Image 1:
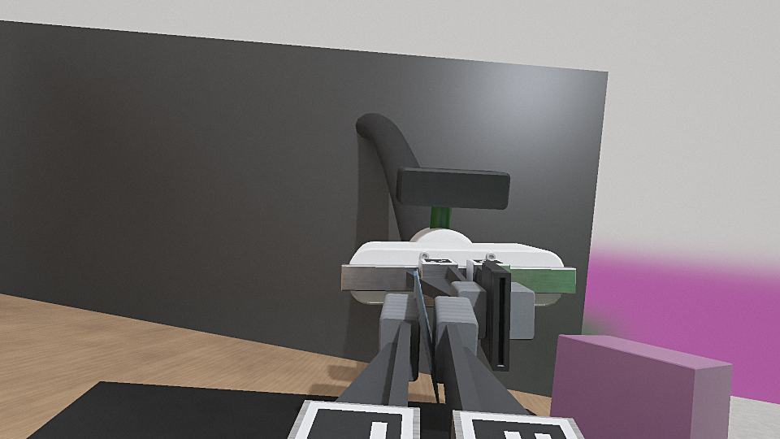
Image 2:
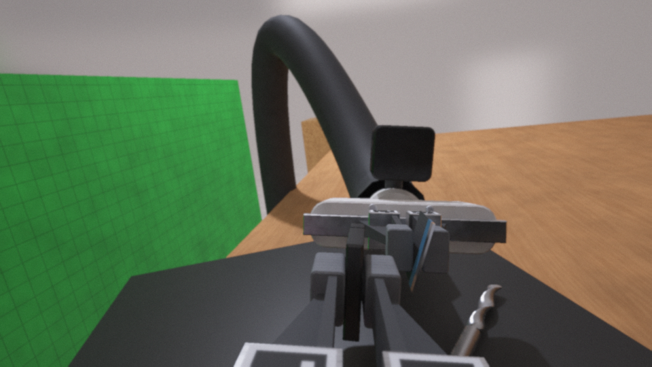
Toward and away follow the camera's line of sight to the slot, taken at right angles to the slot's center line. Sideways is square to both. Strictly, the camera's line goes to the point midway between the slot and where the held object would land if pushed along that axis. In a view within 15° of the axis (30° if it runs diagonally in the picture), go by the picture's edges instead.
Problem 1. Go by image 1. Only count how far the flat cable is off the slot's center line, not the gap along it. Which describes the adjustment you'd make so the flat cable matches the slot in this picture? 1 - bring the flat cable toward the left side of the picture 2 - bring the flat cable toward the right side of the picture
2

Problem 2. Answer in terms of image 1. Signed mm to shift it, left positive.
-20 mm

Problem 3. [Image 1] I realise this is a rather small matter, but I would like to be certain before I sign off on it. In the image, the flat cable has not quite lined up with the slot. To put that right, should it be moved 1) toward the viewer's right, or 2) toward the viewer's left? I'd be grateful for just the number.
1

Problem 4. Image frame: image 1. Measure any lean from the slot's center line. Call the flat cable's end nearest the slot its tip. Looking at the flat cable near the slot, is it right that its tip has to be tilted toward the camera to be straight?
No

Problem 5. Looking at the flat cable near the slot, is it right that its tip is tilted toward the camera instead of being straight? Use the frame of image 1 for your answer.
Yes

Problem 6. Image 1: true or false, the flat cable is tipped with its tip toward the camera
true

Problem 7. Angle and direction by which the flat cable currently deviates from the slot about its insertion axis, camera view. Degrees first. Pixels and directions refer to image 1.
13° counterclockwise

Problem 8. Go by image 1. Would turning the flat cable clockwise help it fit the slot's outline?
Yes.

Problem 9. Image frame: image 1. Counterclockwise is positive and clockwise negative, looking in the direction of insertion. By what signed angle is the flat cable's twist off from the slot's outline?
+13°

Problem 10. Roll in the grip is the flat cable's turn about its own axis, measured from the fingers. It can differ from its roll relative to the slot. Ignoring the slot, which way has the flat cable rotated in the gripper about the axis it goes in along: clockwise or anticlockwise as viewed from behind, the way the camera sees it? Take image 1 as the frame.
anticlockwise

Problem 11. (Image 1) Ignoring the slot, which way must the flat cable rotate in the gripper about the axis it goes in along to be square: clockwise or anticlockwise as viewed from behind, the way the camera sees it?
clockwise

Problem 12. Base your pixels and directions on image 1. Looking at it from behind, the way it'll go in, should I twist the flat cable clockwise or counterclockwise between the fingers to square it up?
clockwise

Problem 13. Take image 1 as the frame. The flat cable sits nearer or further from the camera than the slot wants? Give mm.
Nearer, 13 mm.

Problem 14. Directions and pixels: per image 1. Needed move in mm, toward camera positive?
-13 mm

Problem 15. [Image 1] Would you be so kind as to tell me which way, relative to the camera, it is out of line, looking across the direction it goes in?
Toward the camera

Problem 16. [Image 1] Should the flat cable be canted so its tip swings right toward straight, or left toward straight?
Left
